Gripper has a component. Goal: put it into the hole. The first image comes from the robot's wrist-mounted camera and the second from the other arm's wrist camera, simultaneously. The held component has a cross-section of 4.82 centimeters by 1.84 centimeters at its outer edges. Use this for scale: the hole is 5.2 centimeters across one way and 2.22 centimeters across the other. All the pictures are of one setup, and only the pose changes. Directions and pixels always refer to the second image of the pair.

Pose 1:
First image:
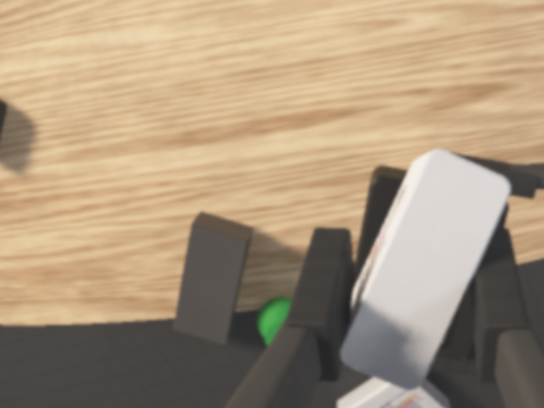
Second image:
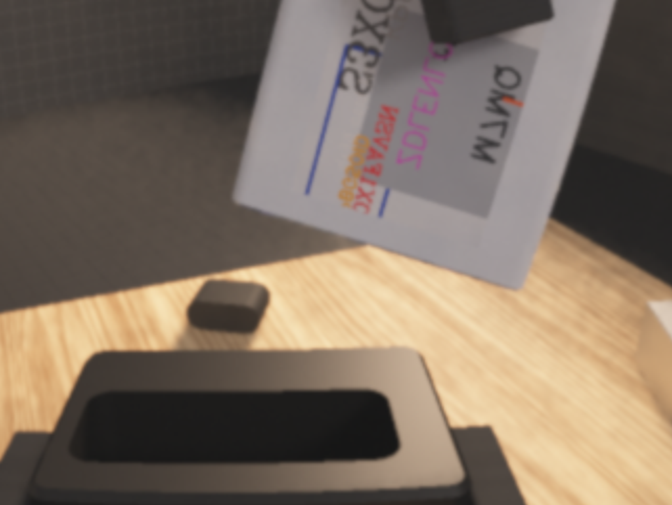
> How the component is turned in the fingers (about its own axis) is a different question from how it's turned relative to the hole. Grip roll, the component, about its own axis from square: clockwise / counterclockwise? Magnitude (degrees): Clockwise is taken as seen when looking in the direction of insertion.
clockwise, 24 degrees
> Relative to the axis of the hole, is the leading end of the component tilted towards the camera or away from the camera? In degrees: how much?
towards, 1 degree
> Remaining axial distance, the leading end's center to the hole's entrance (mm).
27.4 mm

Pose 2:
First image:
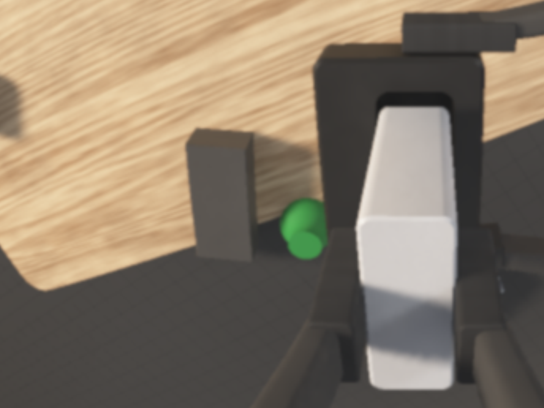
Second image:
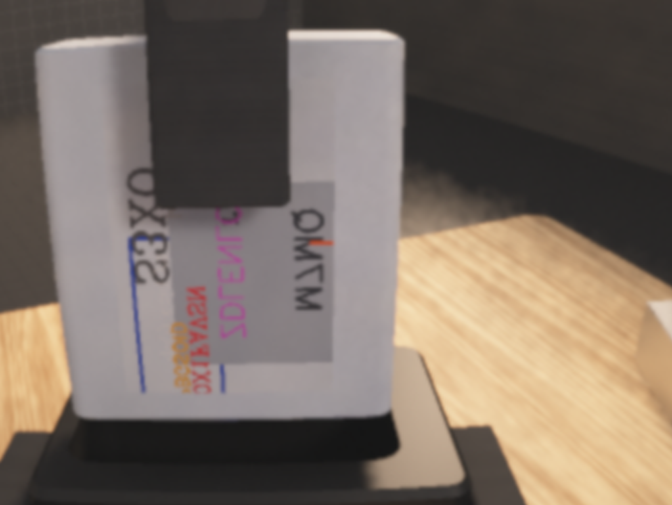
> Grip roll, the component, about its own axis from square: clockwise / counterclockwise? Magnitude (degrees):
0 degrees
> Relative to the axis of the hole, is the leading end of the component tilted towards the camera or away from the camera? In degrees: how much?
0 degrees
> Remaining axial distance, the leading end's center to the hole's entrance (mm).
6.3 mm

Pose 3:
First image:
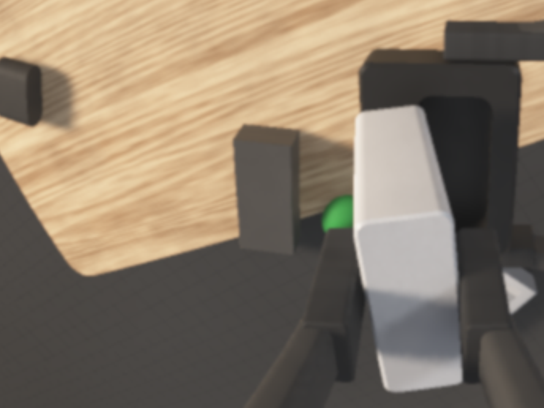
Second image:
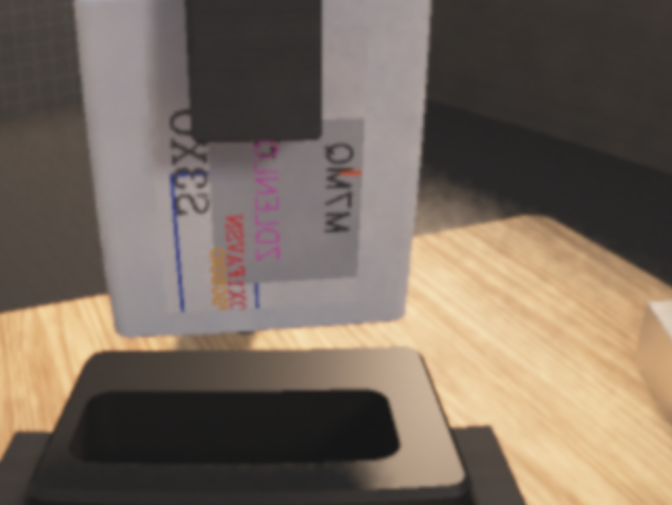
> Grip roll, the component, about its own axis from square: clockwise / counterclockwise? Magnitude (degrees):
counterclockwise, 5 degrees
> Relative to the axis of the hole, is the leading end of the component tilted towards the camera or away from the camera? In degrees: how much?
away, 11 degrees
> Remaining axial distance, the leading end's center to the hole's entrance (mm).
15.4 mm

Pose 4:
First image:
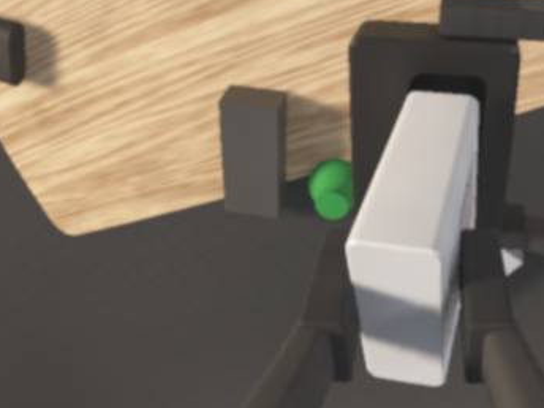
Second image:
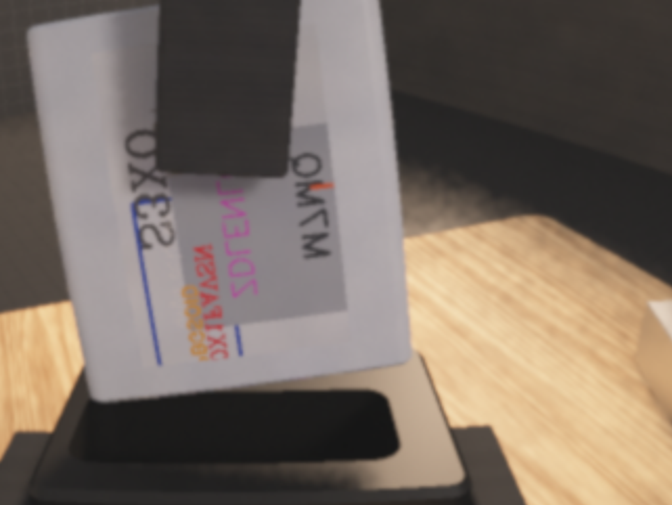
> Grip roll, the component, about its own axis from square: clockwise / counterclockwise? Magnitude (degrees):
counterclockwise, 1 degree
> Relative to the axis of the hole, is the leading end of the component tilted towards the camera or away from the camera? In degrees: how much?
towards, 6 degrees
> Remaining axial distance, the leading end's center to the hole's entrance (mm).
11.2 mm

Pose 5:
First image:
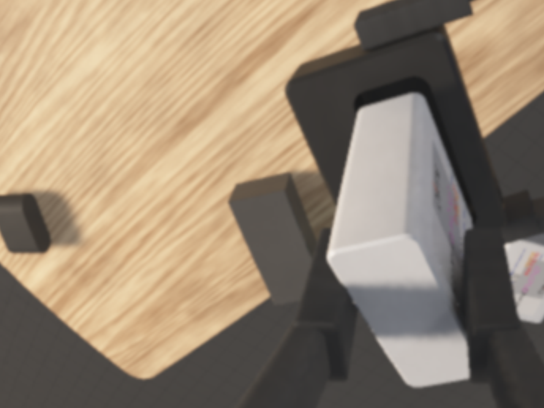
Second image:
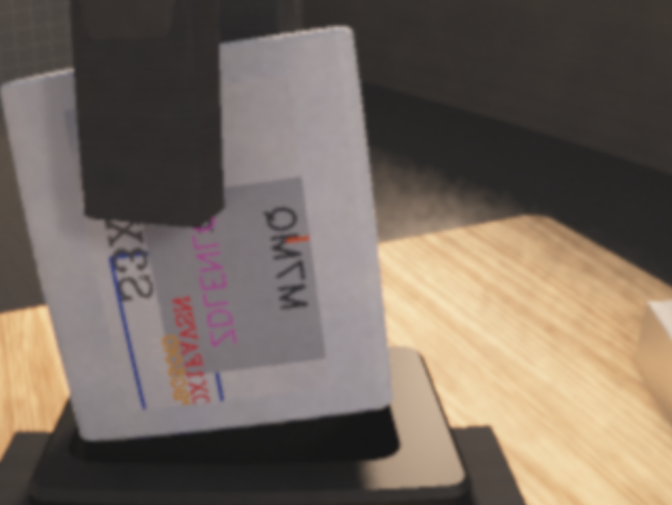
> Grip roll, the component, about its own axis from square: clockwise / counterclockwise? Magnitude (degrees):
counterclockwise, 18 degrees
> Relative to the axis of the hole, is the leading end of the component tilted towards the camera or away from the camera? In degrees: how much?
towards, 3 degrees
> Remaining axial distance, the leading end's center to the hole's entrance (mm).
4.8 mm
